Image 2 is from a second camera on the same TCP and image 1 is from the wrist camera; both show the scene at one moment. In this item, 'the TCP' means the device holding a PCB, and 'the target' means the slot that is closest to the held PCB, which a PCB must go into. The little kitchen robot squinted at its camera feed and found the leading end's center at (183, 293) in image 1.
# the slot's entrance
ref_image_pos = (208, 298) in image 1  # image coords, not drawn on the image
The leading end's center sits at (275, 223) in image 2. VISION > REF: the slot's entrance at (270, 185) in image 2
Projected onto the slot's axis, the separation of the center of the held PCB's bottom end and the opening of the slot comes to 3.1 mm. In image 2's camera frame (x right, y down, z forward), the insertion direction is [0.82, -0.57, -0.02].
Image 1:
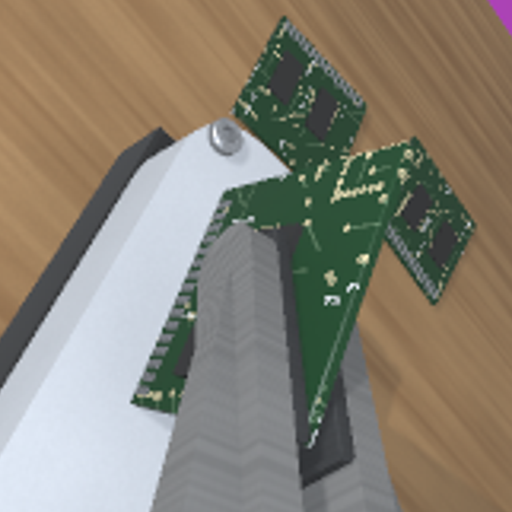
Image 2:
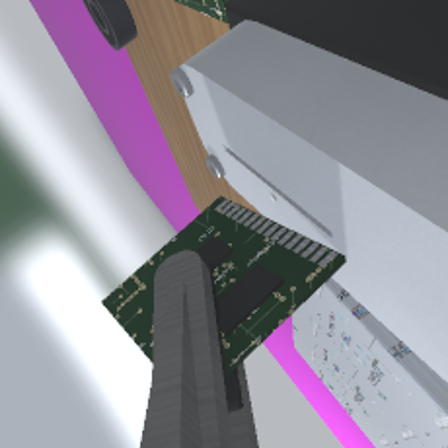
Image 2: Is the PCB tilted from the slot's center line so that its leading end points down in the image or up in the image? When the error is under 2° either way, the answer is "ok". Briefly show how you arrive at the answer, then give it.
Leading end at (275, 223)
30 mm back along its center line: (166, 323)
If it were straight, that would be at (154, 308)
The difference has a component of 18.0 px down in the image
At about 5.02 px/mm, that's 18.0 / 5.02 = 3.6 mm
Its back end leans asin(3.6 / 30) = 7° that way, so its leading end points up in the image
So: up
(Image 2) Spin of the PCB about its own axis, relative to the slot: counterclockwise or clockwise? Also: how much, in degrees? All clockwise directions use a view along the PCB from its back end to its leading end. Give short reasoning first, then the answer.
Across its leading end, its midline runs from (222, 197) to (346, 258)
Matched to the slot, that would run from (218, 190) to (348, 266)
So it's rolled about 8° counterclockwise
So: counterclockwise, 8°
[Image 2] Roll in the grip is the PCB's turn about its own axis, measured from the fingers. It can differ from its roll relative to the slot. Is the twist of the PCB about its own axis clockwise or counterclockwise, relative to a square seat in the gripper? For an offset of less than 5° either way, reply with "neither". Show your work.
Across its leading end, its midline runs from (222, 197) to (346, 258)
Square in the fingers, that would run from (223, 200) to (345, 254)
So it's rolled about 3° clockwise
So: neither
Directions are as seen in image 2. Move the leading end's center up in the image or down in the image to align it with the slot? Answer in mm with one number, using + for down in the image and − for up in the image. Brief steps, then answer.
Leading end at (275, 223), slot at (270, 185)
Gap along the axis ≈ 3.1 mm
Pushed straight in, it lands at (287, 214)
Its miss has a component of 33.9 px down in the image
Scale that way ≈ 4.98 px/mm
Offset = 33.9 / 4.98 = 6.8 mm
So: -6.8
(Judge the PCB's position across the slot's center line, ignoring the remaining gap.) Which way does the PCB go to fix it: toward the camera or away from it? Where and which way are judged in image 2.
Toward the camera, 2.0 mm.
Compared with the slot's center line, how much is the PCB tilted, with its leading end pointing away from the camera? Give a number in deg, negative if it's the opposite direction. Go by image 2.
7
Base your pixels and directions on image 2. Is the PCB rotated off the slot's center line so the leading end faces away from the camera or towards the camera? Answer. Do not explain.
away
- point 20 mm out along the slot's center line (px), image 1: (297, 272)
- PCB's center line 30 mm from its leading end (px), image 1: (318, 286)
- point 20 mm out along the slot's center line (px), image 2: (188, 243)
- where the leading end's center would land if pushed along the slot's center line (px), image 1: (171, 297)
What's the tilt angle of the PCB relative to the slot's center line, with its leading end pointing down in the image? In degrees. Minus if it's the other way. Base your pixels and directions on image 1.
-7
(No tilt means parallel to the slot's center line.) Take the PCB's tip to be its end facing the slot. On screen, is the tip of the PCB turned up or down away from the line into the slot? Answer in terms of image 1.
up
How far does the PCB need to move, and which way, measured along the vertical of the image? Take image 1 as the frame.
1.9 mm toward the bottom
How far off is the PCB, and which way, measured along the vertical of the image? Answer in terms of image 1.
1.9 mm toward the top
